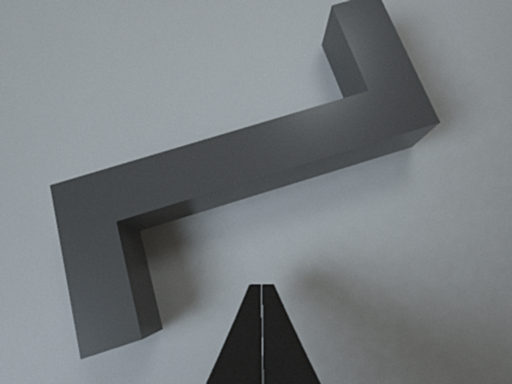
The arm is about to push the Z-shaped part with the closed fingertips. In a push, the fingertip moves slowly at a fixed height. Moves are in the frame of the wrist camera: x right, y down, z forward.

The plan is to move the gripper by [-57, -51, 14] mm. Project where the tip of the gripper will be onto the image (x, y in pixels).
[89, 129]

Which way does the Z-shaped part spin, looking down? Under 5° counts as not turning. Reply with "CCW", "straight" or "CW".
CW

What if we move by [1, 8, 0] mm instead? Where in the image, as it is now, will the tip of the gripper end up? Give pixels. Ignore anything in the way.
[264, 322]
